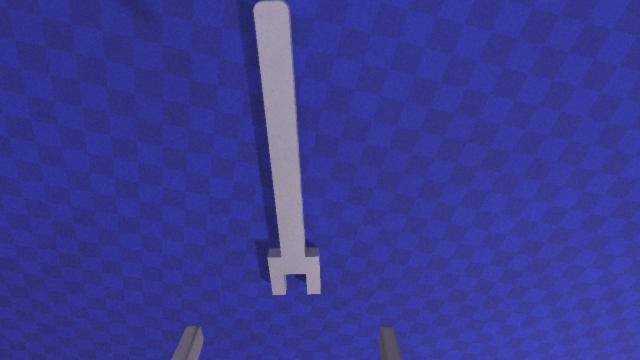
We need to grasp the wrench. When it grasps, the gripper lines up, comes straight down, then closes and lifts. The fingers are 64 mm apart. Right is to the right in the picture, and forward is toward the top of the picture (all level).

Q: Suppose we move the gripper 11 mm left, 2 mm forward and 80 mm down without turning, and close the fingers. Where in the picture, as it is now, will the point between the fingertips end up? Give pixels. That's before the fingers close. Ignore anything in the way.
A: (282, 204)

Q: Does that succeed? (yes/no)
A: no
